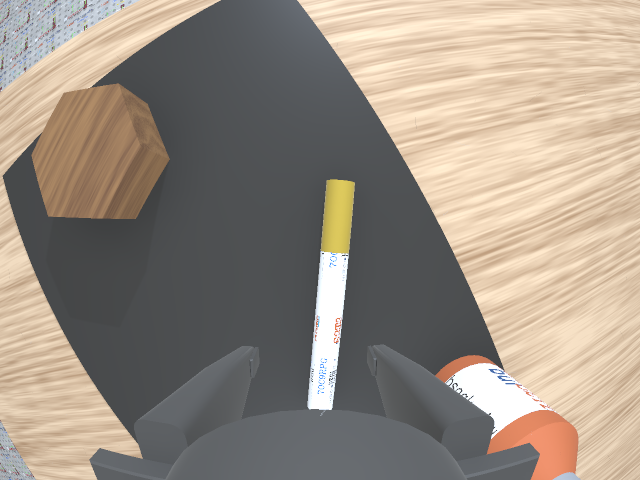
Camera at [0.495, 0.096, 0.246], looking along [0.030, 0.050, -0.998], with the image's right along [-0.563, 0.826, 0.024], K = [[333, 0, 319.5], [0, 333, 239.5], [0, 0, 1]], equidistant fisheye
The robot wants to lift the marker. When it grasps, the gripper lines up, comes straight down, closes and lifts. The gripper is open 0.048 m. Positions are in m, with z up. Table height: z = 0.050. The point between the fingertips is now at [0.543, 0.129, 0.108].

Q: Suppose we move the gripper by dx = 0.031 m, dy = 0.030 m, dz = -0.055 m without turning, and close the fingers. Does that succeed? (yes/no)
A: yes

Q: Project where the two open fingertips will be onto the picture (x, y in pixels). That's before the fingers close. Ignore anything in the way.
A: [287, 382] and [362, 381]

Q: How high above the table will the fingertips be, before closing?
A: 0.004 m

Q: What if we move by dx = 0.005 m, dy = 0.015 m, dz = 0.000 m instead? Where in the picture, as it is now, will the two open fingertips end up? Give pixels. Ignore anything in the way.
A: [281, 379] and [386, 376]

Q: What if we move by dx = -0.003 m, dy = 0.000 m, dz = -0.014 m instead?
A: [266, 339] and [365, 338]

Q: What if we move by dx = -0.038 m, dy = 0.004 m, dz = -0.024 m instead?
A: [314, 282] and [409, 280]

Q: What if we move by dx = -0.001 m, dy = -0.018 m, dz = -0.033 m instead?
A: [241, 311] and [331, 311]
